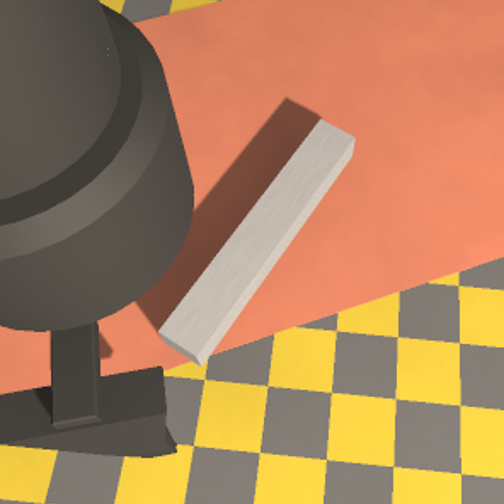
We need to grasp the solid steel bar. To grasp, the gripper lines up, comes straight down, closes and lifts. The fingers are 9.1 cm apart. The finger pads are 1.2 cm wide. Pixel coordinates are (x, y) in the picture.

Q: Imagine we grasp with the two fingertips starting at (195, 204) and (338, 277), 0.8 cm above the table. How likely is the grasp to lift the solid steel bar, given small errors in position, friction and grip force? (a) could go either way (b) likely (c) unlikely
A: b
